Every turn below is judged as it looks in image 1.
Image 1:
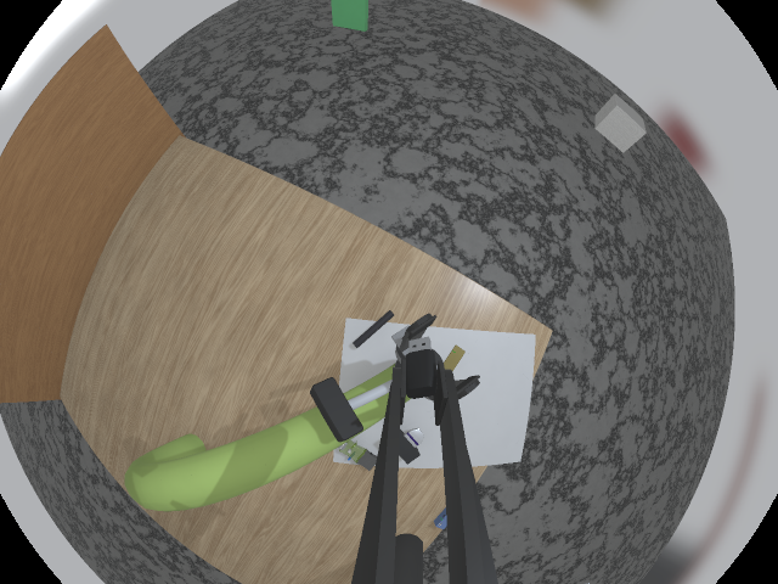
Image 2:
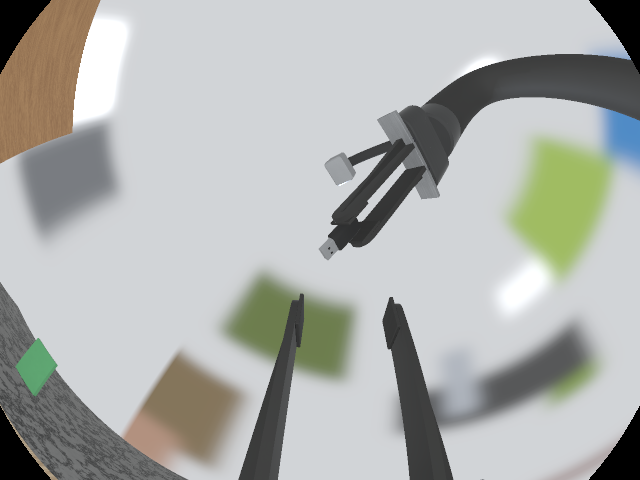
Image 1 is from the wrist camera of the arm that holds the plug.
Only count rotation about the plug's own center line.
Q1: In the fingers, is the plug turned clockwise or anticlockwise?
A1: Anticlockwise
